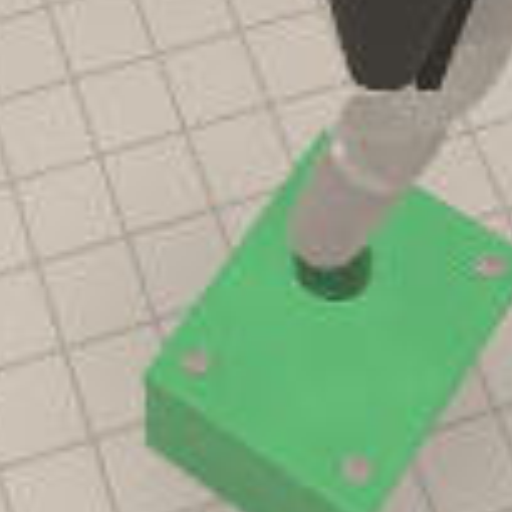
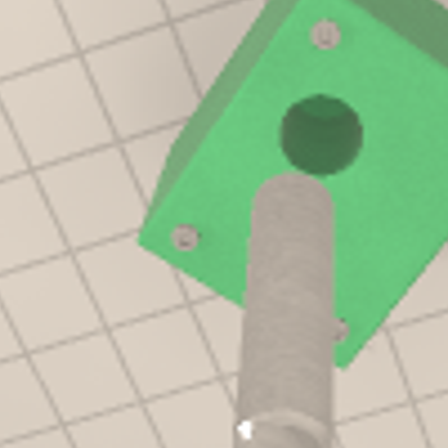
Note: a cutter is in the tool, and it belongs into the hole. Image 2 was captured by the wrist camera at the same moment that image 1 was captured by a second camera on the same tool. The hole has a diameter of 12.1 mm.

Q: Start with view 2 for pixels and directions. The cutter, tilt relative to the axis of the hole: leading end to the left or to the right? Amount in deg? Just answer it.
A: left, 2°

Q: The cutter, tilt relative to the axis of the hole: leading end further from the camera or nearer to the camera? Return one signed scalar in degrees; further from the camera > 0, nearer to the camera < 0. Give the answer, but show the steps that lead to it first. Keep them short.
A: Leading end at (293, 203)
30 mm back along its center line: (287, 344)
If it were straight, that would be at (281, 302)
The difference has a component of 43.9 px further from the camera
At about 7.9 px/mm, that's 43.9 / 7.9 = 5.6 mm
Its back end leans asin(5.6 / 30) = 11° that way, so its leading end points nearer to the camera
=> -11

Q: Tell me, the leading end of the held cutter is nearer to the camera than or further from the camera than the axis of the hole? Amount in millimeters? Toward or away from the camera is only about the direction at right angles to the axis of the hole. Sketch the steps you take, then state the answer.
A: View 2: leading end at (293, 203), hole at (321, 136)
View 1: leading end at (325, 231), hole at (333, 262)
Let g be the gap along the axis, d the offset away from view 2's camera, and s the offset to the right in view 2
s ≈ -3.0 mm
In view 2 it looks 8.9 mm out along the axis: 0.32 g + 0.95 d + 0.02 s = 8.9
In view 1 it looks 3.7 mm out along the axis: 0.37 g - 0.91 d + 0.19 s = 3.7
Solving: g = 19.0 mm, d = 3.0 mm
=> further, 3.0 mm

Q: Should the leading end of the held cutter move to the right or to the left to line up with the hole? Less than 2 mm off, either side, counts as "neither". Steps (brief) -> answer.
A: Leading end at (293, 203), hole at (321, 136)
Gap along the axis ≈ 19.0 mm
Pushed straight in, it lands at (298, 154)
Its miss has a component of 20.6 px to the left
Scale that way ≈ 6.99 px/mm
Offset = 20.6 / 6.99 = 2.9 mm
=> right
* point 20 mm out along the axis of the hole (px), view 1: (349, 209)
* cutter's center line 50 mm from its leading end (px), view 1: (385, 137)
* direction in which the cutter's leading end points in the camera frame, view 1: [-0.02, 0.24, 0.97]
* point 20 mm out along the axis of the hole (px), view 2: (317, 186)
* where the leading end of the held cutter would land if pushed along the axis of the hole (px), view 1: (312, 279)
